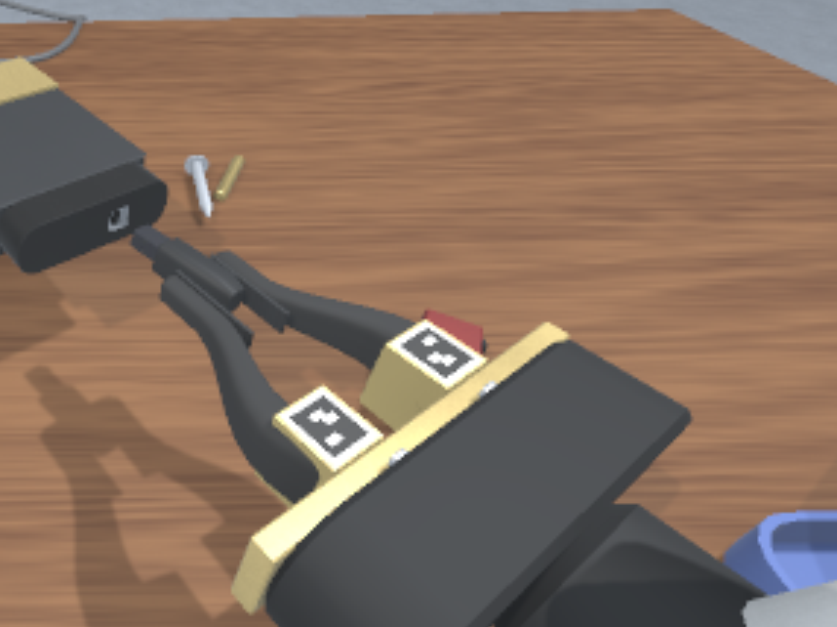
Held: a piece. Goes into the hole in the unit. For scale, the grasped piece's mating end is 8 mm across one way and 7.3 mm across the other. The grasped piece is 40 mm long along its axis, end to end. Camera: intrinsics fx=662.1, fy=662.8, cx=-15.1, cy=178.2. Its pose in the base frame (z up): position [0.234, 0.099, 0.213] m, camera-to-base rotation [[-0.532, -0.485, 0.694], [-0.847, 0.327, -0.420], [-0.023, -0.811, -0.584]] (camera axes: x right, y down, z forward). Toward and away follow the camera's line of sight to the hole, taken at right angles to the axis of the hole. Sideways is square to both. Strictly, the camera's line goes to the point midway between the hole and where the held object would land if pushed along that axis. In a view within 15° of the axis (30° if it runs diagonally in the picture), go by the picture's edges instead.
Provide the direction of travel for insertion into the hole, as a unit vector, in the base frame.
[1.00, -0.07, 0.00]
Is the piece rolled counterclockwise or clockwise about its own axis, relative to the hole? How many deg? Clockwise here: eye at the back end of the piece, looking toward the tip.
Unclear from this view: somewhere between 25 degrees clockwise and 26 degrees counterclockwise. A closer look or another angle would help.
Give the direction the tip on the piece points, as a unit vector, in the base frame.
[1.00, 0.06, -0.02]
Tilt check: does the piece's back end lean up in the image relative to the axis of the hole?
Yes
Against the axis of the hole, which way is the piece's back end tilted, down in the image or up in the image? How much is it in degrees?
Up, 7 degrees
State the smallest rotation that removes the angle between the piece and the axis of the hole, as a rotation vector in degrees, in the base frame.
[0, -1, -8]
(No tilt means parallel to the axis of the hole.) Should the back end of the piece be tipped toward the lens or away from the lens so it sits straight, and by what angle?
Toward the lens, 4°
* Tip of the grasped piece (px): [138, 235]
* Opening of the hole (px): [118, 219]
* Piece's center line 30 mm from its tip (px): [209, 284]
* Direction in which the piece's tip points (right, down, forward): [-0.59, -0.45, 0.68]
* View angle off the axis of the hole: 54 degrees
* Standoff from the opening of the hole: 12 mm
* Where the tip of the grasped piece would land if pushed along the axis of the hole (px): [117, 217]
